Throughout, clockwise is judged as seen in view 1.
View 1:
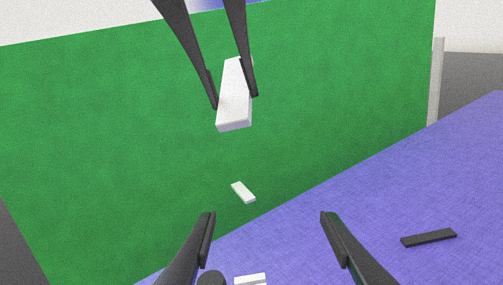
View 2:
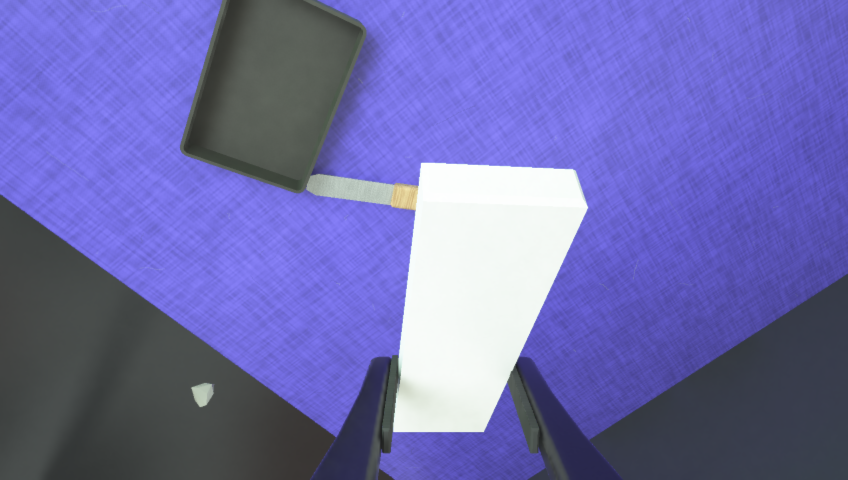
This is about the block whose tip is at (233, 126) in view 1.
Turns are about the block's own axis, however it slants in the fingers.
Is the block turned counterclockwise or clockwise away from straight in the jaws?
Clockwise
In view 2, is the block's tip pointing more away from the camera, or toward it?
Away
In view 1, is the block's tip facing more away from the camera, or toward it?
Toward
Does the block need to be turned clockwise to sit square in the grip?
No
